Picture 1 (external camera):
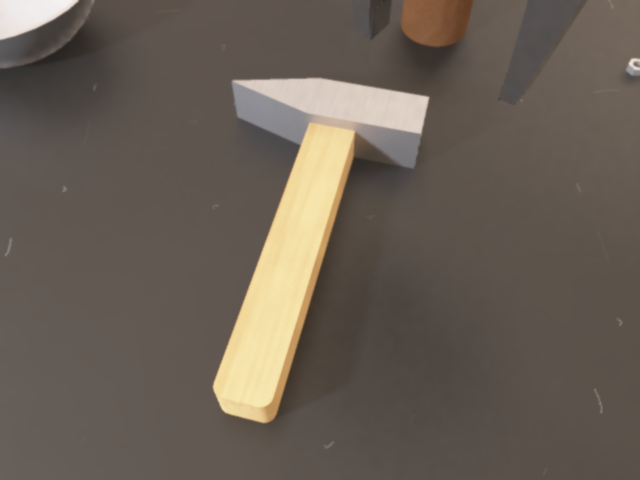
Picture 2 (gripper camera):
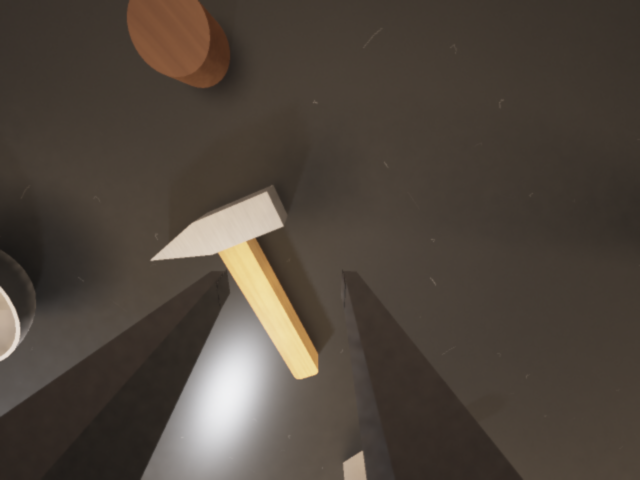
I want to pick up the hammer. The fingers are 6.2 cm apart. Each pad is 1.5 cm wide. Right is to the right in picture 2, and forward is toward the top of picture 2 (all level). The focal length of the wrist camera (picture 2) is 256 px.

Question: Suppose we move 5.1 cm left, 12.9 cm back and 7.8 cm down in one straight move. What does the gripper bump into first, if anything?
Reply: The hammer

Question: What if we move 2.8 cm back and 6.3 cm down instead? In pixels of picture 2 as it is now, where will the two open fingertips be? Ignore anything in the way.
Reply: (258, 271) and (333, 271)

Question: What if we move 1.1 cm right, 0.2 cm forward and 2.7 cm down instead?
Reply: (258, 256) and (355, 256)

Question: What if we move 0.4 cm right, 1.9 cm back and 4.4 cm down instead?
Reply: (256, 272) and (340, 272)

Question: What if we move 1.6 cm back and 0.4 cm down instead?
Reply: (234, 300) and (339, 301)
